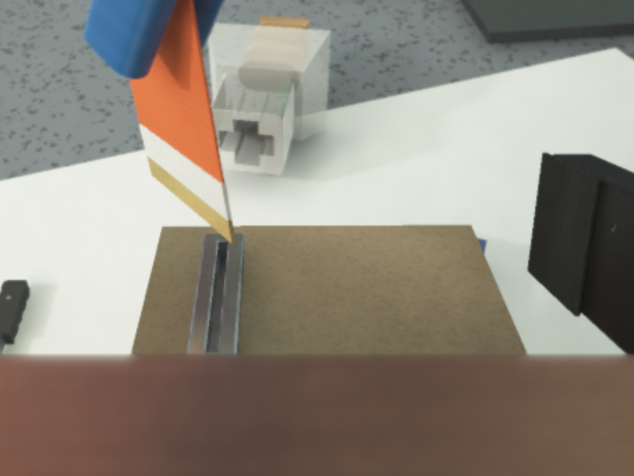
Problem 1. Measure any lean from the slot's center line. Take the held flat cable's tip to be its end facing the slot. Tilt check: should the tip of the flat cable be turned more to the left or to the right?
left
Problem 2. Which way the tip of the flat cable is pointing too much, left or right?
It points too much to the right.
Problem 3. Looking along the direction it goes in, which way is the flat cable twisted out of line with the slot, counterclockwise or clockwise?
It's twisted 33° counterclockwise out of line.
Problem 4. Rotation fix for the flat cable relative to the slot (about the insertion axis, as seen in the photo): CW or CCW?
CW
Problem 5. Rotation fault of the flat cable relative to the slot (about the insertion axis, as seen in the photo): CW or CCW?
CCW
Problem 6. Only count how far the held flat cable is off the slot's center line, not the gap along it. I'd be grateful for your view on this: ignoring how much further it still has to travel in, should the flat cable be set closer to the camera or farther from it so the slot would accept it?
closer
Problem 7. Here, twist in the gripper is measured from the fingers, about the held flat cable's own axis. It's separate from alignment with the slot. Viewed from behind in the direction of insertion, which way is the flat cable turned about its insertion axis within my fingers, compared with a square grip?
Clockwise
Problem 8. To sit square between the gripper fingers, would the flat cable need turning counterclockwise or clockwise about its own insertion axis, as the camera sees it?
Counterclockwise
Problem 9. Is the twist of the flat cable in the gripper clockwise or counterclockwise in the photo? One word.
clockwise
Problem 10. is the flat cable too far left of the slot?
yes
